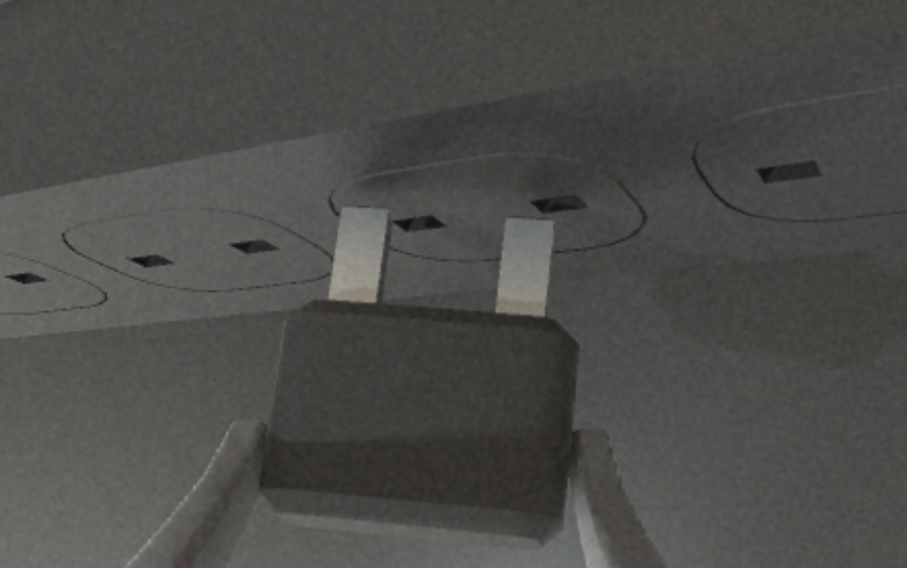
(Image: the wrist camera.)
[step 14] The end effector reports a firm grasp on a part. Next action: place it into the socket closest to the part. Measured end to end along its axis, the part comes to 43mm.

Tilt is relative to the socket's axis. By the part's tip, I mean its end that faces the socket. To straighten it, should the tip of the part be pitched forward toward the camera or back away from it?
The tip should be pitched forward toward the camera.
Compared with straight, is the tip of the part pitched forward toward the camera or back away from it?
The tip is pitched back away from the camera.
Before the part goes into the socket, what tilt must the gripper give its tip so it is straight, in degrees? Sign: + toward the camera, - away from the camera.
+2°
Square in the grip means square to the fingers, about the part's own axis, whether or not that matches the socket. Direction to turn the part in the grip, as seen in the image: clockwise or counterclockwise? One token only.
clockwise
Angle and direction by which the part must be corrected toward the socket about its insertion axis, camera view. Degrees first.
23° counterclockwise
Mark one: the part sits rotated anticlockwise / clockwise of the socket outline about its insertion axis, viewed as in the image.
clockwise
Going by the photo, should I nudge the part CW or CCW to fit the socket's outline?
Nudge it 23° CCW.
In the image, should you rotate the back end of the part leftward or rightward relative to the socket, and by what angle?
Rightward, 3°
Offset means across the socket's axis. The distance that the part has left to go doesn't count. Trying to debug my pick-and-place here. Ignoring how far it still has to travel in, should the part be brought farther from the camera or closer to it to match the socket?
Farther
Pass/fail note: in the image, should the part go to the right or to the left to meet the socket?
To the right
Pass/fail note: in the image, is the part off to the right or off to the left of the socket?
Off to the left
